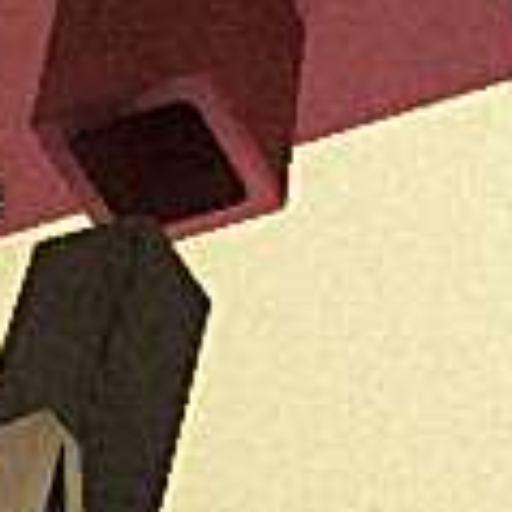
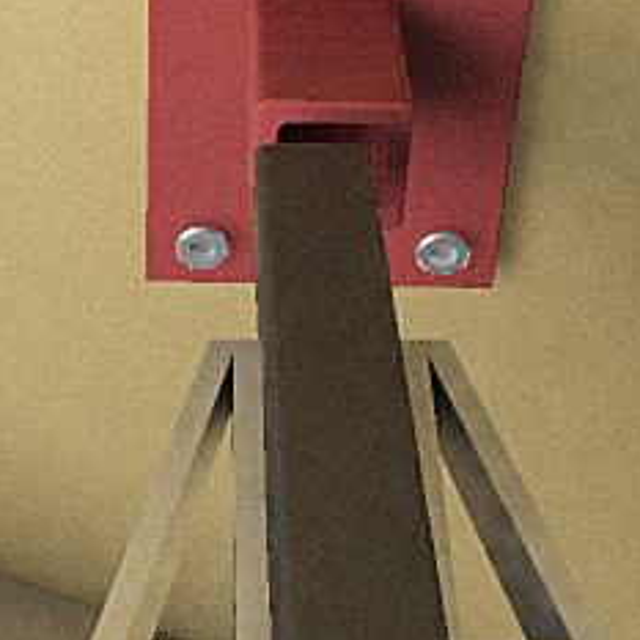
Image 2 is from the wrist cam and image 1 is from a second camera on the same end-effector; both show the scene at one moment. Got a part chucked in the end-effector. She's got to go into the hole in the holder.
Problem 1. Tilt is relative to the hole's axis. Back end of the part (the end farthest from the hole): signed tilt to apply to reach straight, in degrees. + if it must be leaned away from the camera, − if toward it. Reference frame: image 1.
-2.9°
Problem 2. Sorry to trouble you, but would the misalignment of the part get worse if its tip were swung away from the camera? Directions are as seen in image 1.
No
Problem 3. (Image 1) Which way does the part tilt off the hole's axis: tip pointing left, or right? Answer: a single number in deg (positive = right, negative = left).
4.4
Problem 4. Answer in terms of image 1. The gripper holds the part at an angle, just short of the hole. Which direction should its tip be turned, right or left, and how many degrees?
Left, 4.4 degrees
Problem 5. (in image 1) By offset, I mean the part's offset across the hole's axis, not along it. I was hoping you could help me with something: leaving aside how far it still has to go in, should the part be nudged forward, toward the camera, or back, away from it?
forward
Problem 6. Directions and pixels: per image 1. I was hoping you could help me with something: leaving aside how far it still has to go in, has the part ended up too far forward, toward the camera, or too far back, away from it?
back
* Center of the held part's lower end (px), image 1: (122, 276)
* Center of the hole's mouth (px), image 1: (157, 168)
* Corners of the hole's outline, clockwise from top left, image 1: (60, 137), (190, 95), (254, 200), (126, 238)
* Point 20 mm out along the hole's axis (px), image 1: (120, 394)
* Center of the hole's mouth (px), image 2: (331, 168)
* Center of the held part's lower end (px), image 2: (310, 193)
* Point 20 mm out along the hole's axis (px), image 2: (347, 337)
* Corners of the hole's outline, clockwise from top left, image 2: (277, 121), (391, 124), (382, 214), (272, 212)
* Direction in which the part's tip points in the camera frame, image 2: [0.00, -0.42, 0.91]
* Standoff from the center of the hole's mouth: 6.8 mm
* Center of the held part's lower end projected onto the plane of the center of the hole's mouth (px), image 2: (306, 141)
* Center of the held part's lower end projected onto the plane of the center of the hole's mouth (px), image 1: (135, 204)
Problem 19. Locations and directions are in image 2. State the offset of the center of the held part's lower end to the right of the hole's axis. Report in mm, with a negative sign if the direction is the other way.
-1.8
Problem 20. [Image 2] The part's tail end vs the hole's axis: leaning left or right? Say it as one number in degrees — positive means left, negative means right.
-0.7
